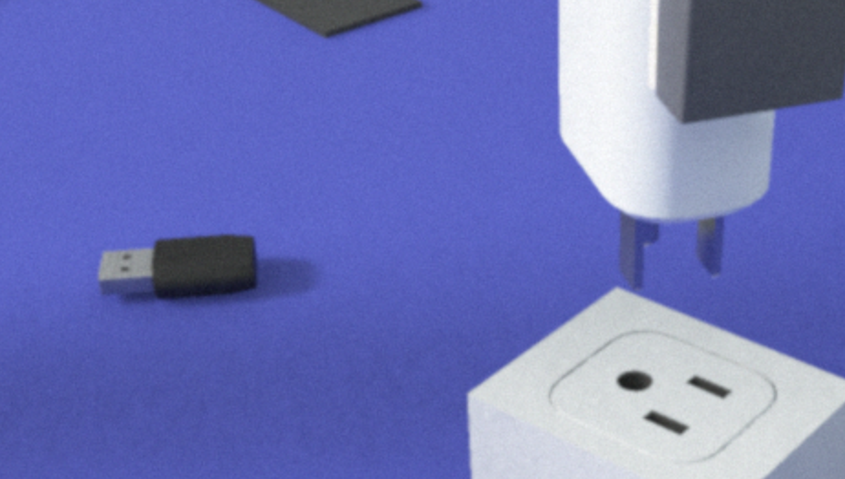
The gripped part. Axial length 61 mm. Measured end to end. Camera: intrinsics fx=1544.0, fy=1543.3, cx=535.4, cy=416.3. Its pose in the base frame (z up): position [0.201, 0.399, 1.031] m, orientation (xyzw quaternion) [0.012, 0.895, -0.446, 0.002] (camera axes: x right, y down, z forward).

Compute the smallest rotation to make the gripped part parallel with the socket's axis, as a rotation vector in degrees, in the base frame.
[0, 0, 0]
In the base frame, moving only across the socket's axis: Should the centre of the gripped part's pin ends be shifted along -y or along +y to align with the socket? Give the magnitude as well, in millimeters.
-y, 4.2 mm
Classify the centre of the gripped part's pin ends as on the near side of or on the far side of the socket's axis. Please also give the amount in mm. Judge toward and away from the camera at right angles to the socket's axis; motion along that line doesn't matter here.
Near side, 4.4 mm
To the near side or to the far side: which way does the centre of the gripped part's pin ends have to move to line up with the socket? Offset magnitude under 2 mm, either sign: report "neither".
Far side
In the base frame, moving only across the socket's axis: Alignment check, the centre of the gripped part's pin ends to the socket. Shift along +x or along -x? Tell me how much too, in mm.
-x, 2.3 mm
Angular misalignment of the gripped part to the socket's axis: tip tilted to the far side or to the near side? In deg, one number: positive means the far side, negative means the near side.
0
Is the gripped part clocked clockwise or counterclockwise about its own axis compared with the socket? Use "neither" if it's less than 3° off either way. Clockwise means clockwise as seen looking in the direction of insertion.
Clockwise
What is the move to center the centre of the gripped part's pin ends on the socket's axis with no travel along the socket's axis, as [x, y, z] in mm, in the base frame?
[-2.3, -4.2, 0.0]
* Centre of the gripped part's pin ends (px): (657, 257)
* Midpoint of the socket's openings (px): (662, 393)
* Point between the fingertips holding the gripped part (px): (675, 21)
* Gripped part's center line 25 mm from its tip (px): (663, 110)
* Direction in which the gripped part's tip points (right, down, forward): [0.01, 0.80, 0.60]
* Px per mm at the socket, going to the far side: 3.5
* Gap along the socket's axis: 29.3 mm
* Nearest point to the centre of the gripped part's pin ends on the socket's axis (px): (669, 243)
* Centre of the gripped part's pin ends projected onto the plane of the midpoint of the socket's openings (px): (651, 408)
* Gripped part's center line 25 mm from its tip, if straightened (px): (663, 110)
